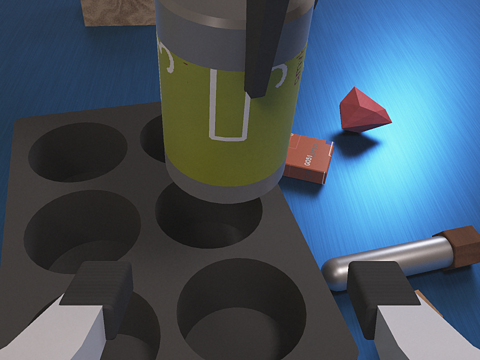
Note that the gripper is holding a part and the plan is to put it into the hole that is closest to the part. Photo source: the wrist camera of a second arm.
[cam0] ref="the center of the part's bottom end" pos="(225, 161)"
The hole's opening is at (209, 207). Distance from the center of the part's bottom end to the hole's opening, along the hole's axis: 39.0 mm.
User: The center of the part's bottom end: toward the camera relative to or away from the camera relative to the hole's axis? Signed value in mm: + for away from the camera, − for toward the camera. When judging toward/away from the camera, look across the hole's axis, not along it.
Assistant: -9

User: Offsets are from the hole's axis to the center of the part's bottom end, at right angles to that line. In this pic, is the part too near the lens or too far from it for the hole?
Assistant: Too near

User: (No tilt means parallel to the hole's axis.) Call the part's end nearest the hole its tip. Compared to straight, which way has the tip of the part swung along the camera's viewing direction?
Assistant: Away from the camera

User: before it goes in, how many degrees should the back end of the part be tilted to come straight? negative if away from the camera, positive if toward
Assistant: -5.4°

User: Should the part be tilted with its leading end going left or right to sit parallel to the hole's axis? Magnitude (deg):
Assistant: right, 1.2°
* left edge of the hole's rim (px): (155, 207)
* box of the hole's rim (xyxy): [154, 172, 262, 248]
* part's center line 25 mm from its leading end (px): (227, 118)
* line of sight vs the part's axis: 44.9°
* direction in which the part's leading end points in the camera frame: [-0.06, 0.68, 0.73]
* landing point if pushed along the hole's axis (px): (223, 220)
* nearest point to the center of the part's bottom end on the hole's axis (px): (208, 148)
